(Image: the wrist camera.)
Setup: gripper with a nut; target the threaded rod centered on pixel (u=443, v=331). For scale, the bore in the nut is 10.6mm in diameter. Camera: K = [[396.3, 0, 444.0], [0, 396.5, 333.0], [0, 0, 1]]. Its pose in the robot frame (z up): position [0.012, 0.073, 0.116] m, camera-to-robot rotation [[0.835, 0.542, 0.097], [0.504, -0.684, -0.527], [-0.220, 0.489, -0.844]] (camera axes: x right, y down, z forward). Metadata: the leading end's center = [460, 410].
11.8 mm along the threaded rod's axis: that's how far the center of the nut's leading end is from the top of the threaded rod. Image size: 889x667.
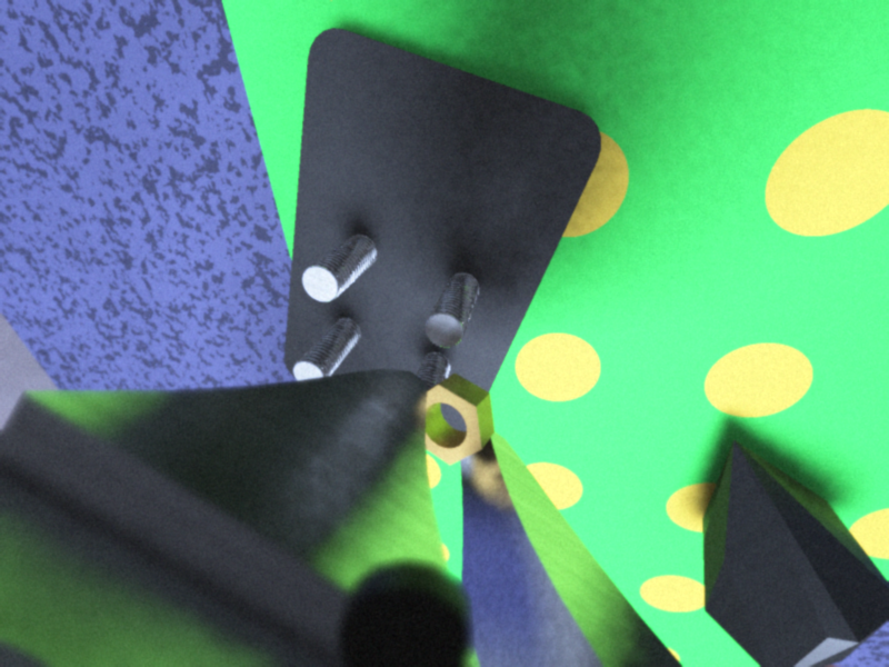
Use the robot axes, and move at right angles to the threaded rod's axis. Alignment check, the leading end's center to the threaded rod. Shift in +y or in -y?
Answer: +y
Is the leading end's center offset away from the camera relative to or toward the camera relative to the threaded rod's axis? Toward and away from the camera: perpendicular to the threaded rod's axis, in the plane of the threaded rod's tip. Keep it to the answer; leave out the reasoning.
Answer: away
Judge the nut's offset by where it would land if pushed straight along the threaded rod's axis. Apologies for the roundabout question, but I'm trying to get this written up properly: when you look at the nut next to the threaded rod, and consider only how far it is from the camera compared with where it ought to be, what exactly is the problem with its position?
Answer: It's too far from the camera
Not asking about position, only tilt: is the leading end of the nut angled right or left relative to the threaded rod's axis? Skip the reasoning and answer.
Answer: right
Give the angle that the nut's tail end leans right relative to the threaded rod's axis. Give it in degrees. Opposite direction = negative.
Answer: -17.4
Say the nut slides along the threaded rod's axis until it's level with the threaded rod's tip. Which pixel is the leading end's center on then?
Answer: [469, 380]
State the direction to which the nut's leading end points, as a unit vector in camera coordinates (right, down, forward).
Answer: [0.44, -0.22, 0.87]
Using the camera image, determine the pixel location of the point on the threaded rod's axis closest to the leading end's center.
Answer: [431, 357]
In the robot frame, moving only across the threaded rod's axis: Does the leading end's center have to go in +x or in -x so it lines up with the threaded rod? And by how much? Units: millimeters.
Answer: -x, 13 mm
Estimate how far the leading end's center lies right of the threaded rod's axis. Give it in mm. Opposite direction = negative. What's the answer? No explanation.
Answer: 10
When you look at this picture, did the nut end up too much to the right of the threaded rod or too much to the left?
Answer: right
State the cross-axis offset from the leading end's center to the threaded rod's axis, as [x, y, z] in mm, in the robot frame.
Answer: [-12.8, 8.3, 0.0]
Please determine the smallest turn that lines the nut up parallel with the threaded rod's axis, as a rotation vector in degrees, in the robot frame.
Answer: [5, 19, 0]
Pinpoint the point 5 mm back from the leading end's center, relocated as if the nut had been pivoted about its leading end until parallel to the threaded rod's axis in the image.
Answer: [456, 424]
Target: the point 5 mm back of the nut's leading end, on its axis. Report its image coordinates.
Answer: [451, 419]
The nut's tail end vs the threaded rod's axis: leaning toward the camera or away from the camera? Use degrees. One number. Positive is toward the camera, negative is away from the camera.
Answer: 10.1
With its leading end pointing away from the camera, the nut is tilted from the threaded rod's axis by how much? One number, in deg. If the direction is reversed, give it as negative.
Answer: 10.1
